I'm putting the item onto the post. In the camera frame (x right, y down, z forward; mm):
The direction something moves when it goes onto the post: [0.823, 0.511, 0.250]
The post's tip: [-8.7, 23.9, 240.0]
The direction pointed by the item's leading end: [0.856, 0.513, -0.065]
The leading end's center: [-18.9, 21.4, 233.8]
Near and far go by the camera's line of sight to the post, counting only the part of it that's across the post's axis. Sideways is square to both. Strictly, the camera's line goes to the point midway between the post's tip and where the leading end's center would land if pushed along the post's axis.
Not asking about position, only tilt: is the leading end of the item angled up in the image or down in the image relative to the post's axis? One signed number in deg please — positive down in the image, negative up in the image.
+1
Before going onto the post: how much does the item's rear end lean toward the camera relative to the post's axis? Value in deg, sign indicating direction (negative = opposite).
-18
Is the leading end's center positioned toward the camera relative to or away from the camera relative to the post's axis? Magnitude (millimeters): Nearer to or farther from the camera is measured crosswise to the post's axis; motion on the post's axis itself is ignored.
toward, 3.1 mm
